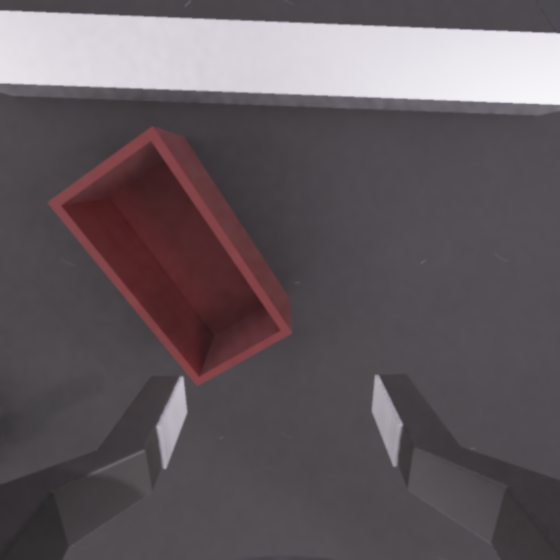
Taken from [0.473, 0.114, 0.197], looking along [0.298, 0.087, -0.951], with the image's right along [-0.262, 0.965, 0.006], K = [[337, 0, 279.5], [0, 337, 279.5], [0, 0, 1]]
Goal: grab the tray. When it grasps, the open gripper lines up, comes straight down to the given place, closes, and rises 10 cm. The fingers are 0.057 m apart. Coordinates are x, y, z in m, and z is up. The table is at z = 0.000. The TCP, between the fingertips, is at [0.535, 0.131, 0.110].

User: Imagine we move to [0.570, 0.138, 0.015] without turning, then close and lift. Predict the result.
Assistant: A finger hits the tray on the way in.

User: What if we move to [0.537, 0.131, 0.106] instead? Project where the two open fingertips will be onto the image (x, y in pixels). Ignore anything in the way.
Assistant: [187, 391] and [367, 390]

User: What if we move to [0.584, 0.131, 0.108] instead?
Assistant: [162, 504] and [323, 502]

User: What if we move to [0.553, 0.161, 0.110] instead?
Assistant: [264, 460] and [439, 458]
